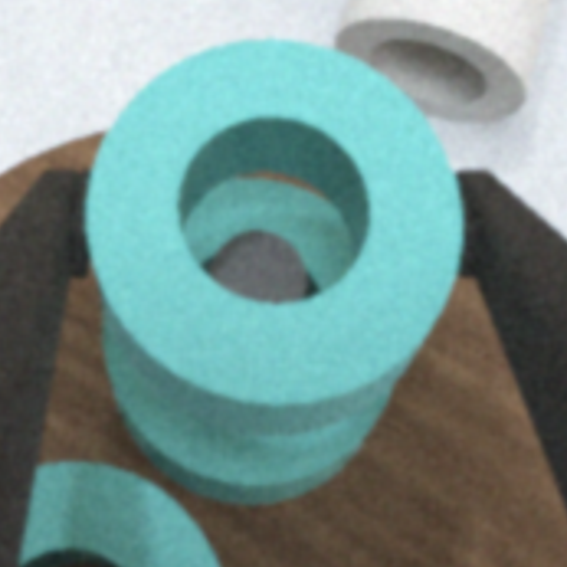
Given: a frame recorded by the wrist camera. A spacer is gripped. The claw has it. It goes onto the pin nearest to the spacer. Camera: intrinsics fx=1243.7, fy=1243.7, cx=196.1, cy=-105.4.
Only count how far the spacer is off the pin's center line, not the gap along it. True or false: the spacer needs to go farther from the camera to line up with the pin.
False
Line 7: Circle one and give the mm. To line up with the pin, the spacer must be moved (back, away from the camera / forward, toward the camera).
Forward, toward the camera, 2.0 mm
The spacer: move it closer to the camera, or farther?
Closer
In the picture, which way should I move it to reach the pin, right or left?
left
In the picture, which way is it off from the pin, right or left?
right
